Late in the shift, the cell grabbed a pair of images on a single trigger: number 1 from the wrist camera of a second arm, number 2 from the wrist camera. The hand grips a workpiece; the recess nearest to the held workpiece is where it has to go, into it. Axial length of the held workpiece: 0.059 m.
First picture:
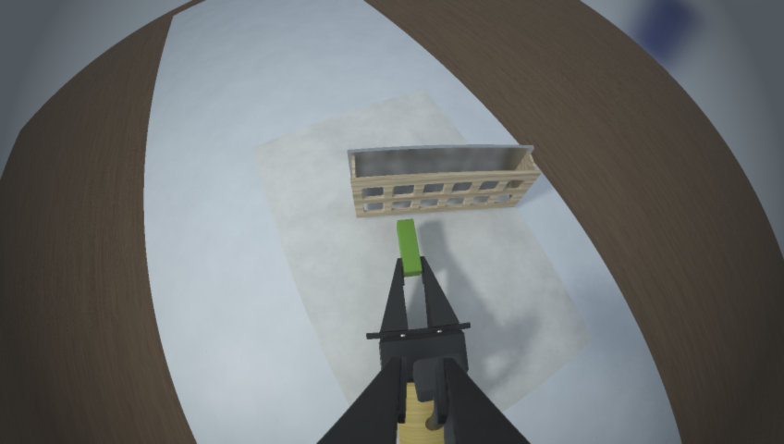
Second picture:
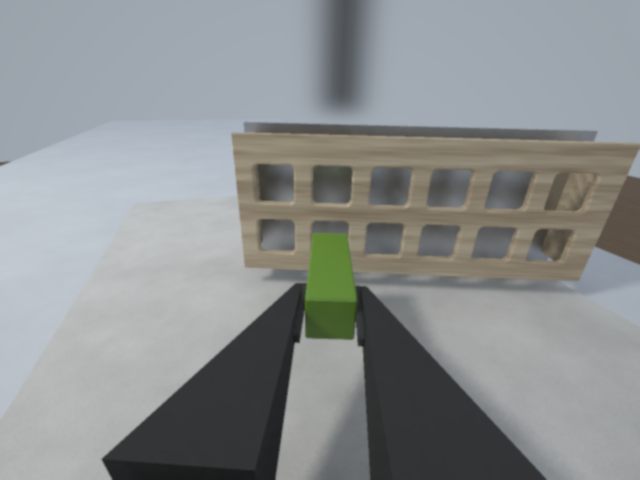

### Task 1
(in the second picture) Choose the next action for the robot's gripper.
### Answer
Swing the workpiece's back end 2° away from the camera, pivoting on its tip. Move the workpiece 6.2 mm away from the camera. Then guide it straight in.
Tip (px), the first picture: (404, 222)
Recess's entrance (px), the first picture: (401, 206)
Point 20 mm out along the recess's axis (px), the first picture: (403, 221)
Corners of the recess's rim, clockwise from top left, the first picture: (392, 202), (412, 200), (410, 209), (391, 211)
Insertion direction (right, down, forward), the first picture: [-0.10, -0.90, 0.42]
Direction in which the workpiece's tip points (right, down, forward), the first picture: [-0.12, -0.88, 0.45]
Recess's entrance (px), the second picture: (330, 238)
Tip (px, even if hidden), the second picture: (329, 248)
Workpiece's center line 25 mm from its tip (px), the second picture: (329, 272)
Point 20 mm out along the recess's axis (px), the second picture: (329, 254)
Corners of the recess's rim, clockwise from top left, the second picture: (311, 221), (349, 222), (347, 255), (311, 254)
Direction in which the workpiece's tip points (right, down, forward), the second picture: [0.02, -0.41, 0.91]
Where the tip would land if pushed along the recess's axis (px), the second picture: (330, 229)
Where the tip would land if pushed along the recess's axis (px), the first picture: (402, 203)
